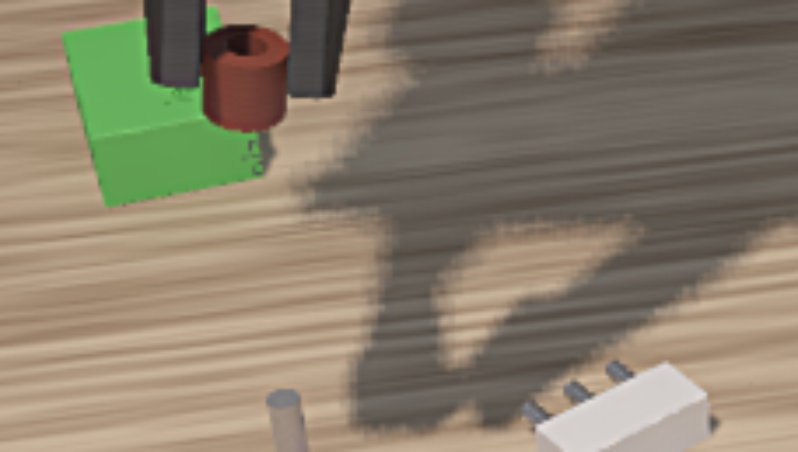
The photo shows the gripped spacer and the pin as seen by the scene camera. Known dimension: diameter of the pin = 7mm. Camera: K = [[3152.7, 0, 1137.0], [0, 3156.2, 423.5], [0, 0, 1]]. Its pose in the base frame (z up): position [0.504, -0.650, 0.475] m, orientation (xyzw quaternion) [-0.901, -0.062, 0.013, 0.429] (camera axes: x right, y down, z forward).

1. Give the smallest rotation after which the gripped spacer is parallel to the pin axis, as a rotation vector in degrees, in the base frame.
[4, -9, 0]
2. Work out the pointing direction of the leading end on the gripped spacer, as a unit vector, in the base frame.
[-0.16, -0.06, -0.98]
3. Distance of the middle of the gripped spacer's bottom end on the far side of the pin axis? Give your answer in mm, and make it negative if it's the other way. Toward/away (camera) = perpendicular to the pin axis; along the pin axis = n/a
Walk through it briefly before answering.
Leading end at [243, 110], pin at [283, 398]
Gap along the axis ≈ 66.0 mm
Pushed straight on, it lands at [290, 369]
Its miss has a component of 27.2 px further from the camera
Scale that way ≈ 2.88 px/mm
Offset = 27.2 / 2.88 = 9.4 mm
=> +9.4
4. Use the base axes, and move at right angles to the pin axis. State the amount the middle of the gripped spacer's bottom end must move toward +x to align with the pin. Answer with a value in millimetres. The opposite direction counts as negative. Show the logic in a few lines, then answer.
Move to the right ≈ -2.5 mm, along [0.91, 0.42, 0.00]
Move further from the camera ≈ -9.4 mm, along [-0.42, 0.91, 0.00]
x: -2.5 × 0.91 + -9.4 × -0.42 = 1.7 mm
=> +1.7
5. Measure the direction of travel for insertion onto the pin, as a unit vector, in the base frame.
[0.00, 0.00, -1.00]
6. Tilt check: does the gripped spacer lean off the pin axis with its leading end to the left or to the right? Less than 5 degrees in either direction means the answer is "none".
left
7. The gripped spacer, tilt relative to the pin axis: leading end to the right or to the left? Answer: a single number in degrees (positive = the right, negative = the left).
-10
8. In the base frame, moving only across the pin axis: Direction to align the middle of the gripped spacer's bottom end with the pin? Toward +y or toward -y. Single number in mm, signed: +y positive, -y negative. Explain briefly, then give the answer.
Move to the right ≈ -2.5 mm, along [0.91, 0.42, 0.00]
Move further from the camera ≈ -9.4 mm, along [-0.42, 0.91, 0.00]
y: -2.5 × 0.42 + -9.4 × 0.91 = -9.6 mm
=> -9.6
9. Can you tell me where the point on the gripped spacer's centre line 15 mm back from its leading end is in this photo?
[246, 46]
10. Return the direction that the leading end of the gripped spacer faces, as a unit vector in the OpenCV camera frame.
[-0.20, 0.79, 0.59]
